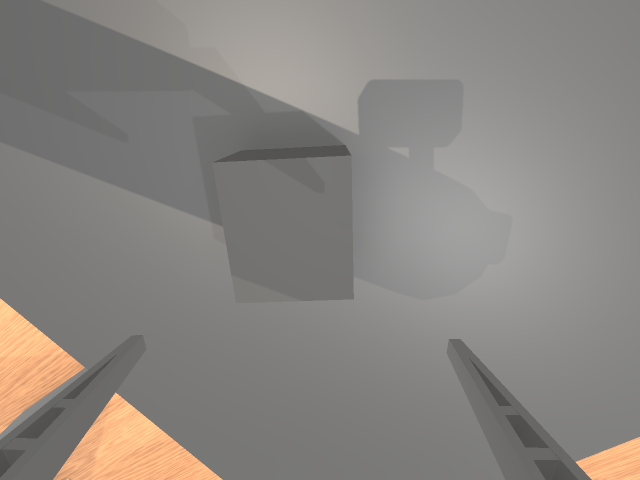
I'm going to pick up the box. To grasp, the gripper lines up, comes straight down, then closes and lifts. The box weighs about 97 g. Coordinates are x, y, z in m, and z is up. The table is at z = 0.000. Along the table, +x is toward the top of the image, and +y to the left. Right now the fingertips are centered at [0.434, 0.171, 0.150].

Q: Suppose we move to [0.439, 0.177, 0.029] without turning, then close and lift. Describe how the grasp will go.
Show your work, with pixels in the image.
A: Open fingertips: [231, 215] and [376, 216]
Their height above the table: 0.029 m
Way in: clear.
The fingers overlap it by 0.033 m from their tips.
Width at the pads: 0.072 m
Once gripped, the pads press on it head-on.
Weight: about 97 g
Center of mass: [293, 219], 0.002 m horizontally from the middle of where it's gripped
The pads can hold that.
Answer: It's held firmly, and lifts cleanly.
